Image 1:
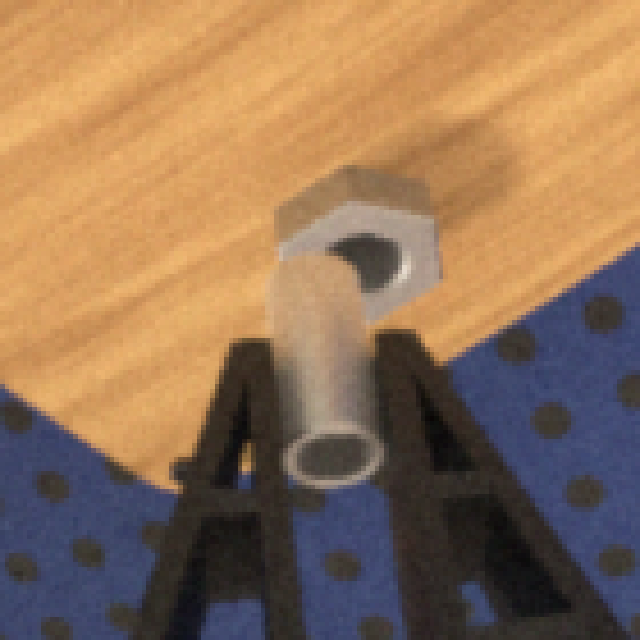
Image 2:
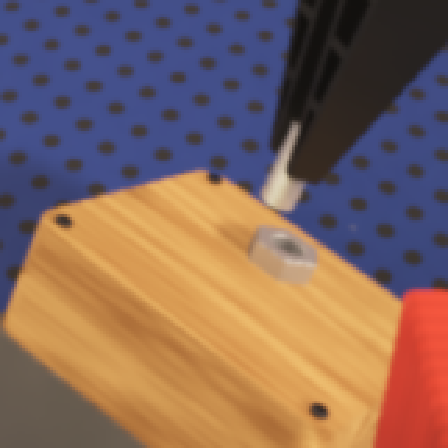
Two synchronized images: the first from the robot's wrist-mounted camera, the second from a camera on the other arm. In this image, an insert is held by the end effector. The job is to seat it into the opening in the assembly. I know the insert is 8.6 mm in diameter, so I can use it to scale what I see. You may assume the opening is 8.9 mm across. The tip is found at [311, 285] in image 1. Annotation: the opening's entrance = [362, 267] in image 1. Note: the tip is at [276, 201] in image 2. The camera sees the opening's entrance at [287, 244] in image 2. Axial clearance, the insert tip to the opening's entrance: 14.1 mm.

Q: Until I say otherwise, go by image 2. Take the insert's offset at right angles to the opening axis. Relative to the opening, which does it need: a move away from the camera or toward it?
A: away

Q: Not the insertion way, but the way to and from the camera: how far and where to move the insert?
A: 12.0 mm farther from the camera

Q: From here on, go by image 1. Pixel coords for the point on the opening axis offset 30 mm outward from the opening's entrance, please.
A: [401, 495]

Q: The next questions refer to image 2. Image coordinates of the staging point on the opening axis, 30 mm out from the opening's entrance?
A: [338, 143]

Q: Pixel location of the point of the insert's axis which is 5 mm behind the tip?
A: [285, 183]

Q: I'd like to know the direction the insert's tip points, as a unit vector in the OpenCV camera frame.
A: [-0.34, 0.74, 0.58]

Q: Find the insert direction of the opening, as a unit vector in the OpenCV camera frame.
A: [-0.34, 0.74, 0.58]

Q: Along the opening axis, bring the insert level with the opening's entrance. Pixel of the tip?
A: [253, 249]

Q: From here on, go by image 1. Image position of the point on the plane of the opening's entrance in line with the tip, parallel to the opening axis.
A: [298, 184]
